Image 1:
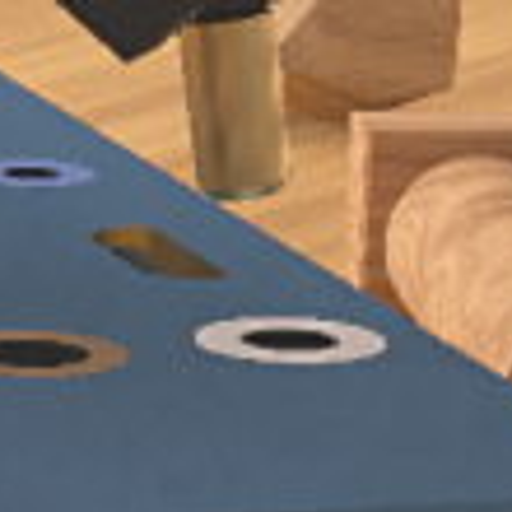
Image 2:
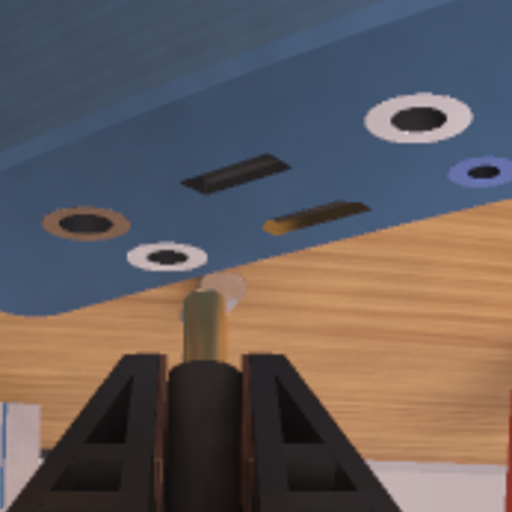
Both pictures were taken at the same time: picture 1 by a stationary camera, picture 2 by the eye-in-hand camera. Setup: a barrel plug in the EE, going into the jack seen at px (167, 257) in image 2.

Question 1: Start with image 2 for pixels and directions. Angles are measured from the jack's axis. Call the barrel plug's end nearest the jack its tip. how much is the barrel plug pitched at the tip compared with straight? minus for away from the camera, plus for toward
-10°

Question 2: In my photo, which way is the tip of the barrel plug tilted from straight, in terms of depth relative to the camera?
Away from the camera

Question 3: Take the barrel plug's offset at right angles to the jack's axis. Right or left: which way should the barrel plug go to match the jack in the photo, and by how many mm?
Left, 5.0 mm

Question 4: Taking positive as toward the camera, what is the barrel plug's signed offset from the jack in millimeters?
+4.6 mm

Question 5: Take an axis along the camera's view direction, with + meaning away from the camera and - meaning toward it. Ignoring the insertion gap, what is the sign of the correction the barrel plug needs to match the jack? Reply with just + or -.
+

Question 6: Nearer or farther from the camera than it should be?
nearer
